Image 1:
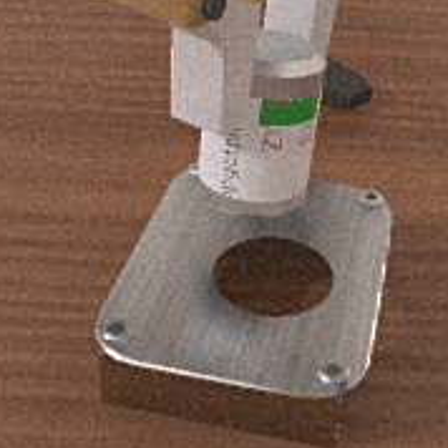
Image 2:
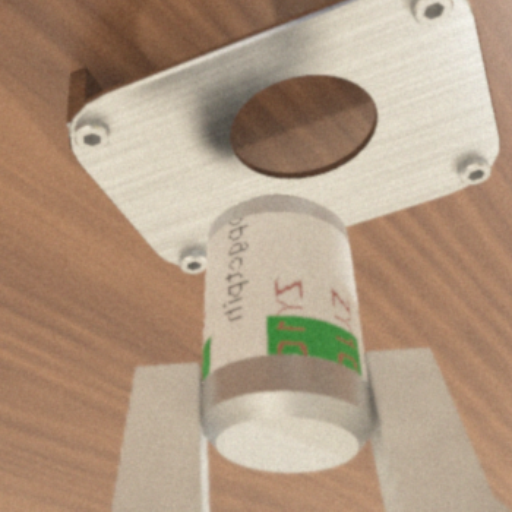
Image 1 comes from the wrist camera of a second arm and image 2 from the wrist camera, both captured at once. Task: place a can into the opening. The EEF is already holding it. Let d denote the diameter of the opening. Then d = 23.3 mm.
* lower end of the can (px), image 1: (250, 196)
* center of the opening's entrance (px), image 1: (273, 274)
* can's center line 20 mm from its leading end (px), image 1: (262, 102)
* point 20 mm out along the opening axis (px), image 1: (280, 188)
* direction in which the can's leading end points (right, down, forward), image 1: [-0.14, 0.91, 0.40]
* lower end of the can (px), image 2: (276, 228)
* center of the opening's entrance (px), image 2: (303, 130)
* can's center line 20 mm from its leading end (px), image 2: (282, 354)
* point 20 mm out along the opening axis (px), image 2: (333, 237)
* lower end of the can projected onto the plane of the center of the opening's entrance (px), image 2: (265, 175)
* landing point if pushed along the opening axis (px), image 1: (247, 239)
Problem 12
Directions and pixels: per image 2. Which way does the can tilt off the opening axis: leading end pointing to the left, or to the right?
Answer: right
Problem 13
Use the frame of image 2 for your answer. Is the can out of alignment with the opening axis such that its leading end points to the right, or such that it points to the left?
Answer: right
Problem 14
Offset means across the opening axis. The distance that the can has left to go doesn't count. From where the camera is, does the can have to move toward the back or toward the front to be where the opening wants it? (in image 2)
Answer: front
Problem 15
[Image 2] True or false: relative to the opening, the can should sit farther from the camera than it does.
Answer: False
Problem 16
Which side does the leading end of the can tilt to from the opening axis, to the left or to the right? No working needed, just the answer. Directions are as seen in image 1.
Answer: left
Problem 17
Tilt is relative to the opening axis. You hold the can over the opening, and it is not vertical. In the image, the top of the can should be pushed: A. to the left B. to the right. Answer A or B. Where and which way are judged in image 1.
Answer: A
